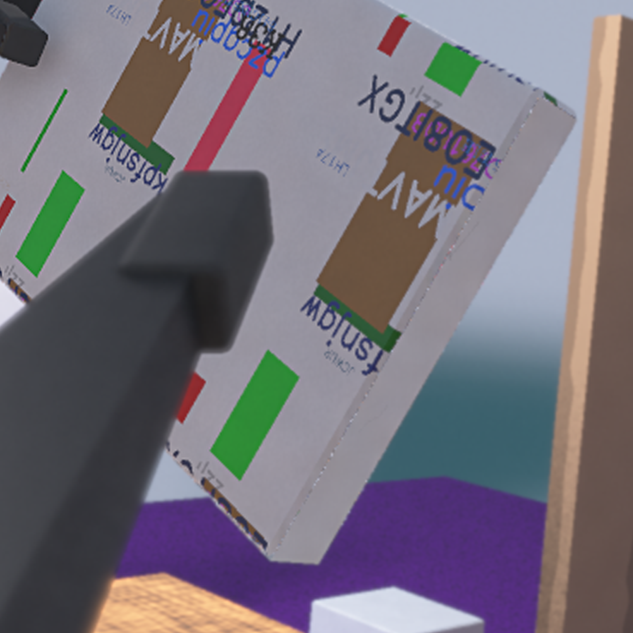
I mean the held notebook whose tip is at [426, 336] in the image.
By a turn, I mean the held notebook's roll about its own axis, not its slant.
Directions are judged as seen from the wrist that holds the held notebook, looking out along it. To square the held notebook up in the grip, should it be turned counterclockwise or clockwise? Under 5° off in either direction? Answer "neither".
Clockwise
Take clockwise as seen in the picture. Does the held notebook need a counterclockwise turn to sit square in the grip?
Yes
